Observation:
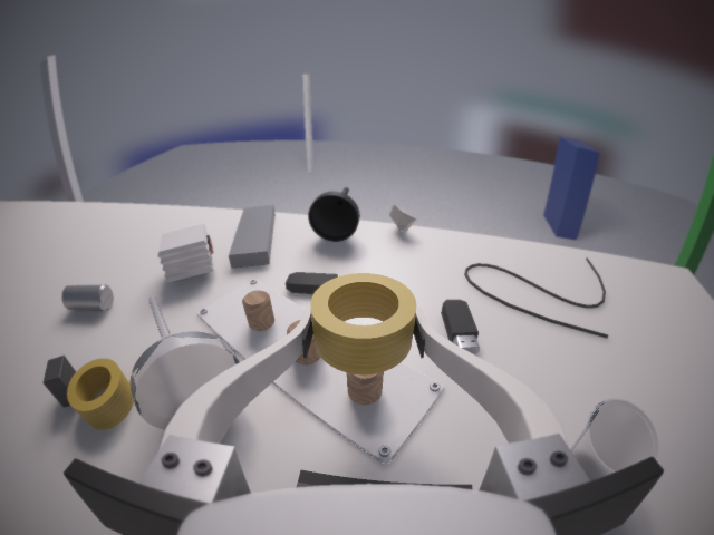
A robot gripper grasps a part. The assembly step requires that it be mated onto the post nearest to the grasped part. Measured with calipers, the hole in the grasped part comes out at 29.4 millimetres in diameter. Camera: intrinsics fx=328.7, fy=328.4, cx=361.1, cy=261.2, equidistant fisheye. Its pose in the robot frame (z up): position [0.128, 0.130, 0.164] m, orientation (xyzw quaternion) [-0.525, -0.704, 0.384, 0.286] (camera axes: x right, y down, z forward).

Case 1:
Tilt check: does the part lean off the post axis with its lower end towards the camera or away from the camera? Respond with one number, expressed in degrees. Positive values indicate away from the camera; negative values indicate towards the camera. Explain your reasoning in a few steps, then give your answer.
If it were straight, the part would be seen about 44° from end-on
It's seen about 46° from end-on
Its back end leans 46 - 44 = 2° away from the camera, so its lower end points towards the camera
Final answer: -2
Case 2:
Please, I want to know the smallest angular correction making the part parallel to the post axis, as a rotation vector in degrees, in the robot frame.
[-1, 2, 0]
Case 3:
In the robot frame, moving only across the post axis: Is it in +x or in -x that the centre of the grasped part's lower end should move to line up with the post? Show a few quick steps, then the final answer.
Move right ≈ 1.0 mm, along [-0.27, 0.96, 0.00]
Move away from the camera ≈ 7.2 mm, along [-0.96, -0.27, 0.00]
x: 1.0 × -0.27 + 7.2 × -0.96 = -7.2 mm
Final answer: -x
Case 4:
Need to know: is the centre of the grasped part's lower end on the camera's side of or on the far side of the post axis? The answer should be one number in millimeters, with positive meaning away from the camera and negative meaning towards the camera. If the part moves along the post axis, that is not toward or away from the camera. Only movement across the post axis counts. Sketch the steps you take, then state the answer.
Lower end at (363, 338), post at (365, 366)
Gap along the axis ≈ 29.5 mm
Pushed straight on, it lands at (363, 377)
Its miss has a component of 10.6 px towards the camera
Scale that way ≈ 1.49 px/mm
Offset = 10.6 / 1.49 = 7.1 mm
Final answer: -7.1
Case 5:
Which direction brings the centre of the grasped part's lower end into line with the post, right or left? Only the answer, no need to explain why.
right
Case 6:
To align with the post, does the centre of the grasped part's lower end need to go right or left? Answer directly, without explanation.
right
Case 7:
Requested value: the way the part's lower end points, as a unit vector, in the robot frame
[0.04, 0.01, -1.00]
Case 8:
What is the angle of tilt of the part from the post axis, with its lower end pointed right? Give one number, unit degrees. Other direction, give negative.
0
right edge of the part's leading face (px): (411, 338)
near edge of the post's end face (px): (365, 378)
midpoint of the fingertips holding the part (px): (363, 314)
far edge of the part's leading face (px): (363, 308)
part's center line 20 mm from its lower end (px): (363, 303)
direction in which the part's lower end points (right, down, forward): [0.00, 0.86, 0.51]
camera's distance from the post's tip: 17.6 cm
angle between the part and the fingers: 75 deg
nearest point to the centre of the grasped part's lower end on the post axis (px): (365, 327)
